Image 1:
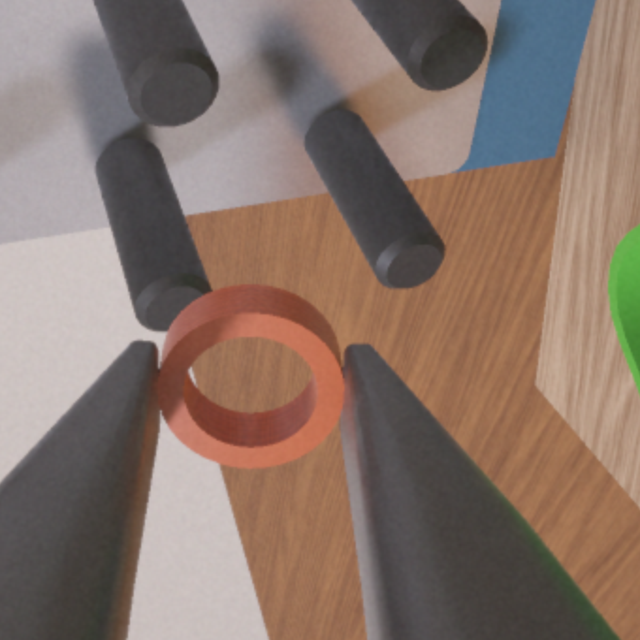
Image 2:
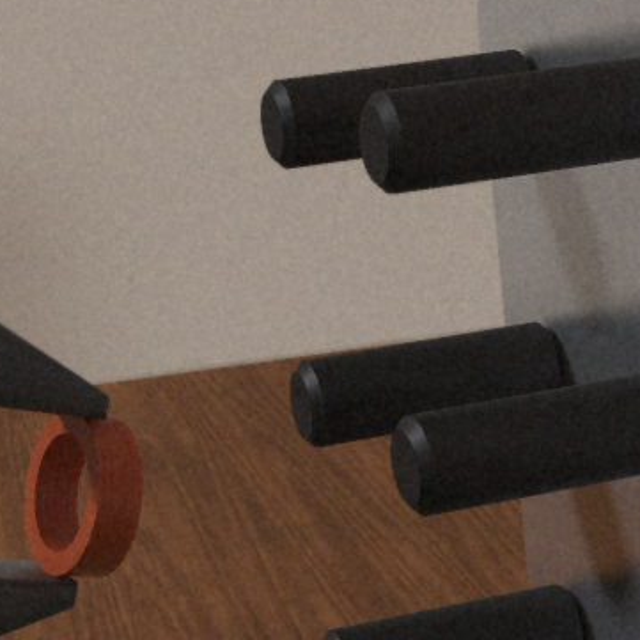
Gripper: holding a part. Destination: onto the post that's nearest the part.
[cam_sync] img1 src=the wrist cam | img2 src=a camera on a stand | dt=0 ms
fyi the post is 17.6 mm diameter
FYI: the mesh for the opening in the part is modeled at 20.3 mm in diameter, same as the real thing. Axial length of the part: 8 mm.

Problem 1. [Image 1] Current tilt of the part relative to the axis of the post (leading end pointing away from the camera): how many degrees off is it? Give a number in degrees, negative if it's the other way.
18
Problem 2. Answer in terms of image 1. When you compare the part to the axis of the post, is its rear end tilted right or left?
left
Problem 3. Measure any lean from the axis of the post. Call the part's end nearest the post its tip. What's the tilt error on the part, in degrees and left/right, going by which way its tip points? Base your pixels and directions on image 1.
12° right
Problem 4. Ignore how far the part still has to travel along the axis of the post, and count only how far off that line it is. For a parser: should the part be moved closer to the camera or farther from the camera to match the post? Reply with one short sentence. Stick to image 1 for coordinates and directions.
It should be moved closer to the camera.
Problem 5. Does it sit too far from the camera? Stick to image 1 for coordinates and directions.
Yes.
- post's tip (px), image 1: x=176, y=94
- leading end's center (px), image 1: x=251, y=360
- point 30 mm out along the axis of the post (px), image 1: x=219, y=194
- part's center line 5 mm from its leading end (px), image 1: x=250, y=379
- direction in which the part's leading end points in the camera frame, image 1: [0.01, -0.38, 0.92]
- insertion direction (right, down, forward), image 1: [-0.28, -0.57, 0.77]
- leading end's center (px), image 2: x=104, y=495
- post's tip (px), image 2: x=405, y=467
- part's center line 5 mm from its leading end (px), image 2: x=78, y=493
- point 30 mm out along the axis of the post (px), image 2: x=238, y=498
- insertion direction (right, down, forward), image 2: [0.96, -0.14, 0.25]
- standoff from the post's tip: 49 mm
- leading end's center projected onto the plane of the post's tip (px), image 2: x=366, y=448
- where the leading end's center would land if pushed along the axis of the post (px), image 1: x=179, y=175
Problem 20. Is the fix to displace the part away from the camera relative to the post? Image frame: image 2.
No
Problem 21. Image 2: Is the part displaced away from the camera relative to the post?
Yes
